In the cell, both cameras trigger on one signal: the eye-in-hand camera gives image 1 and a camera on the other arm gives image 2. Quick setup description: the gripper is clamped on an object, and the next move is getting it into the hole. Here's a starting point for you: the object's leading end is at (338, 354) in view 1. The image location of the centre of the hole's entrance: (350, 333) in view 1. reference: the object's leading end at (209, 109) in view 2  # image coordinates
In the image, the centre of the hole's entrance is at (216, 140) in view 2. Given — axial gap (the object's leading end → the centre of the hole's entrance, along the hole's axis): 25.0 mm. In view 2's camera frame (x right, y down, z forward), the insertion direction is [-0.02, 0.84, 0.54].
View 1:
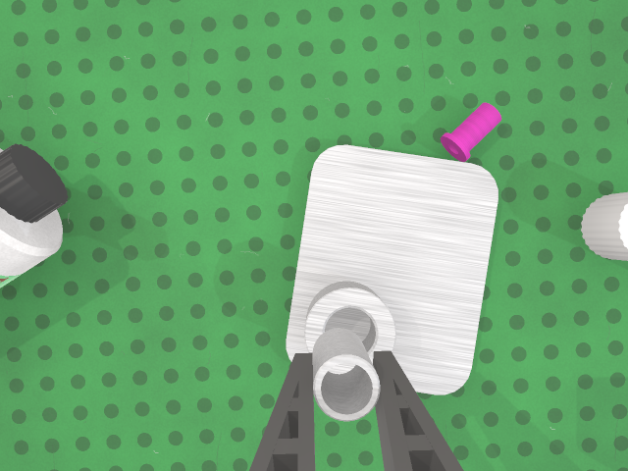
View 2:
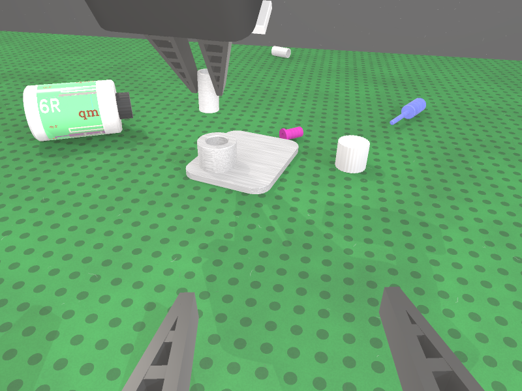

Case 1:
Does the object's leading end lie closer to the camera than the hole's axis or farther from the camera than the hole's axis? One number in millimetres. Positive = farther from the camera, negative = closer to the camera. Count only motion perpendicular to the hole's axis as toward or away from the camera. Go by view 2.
2
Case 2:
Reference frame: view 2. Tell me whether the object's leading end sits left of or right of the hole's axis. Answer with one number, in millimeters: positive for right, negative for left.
-5
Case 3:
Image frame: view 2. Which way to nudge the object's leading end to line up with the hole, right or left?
right
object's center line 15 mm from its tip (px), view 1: (342, 370)
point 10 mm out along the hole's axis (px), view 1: (352, 340)
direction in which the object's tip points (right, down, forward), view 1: [0.00, -0.01, 1.00]
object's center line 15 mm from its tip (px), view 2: (208, 90)
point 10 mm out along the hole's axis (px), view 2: (216, 128)
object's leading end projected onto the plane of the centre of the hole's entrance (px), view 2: (211, 139)
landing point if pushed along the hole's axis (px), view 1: (335, 334)
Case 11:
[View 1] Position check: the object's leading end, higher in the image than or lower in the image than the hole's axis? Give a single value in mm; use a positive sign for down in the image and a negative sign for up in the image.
0
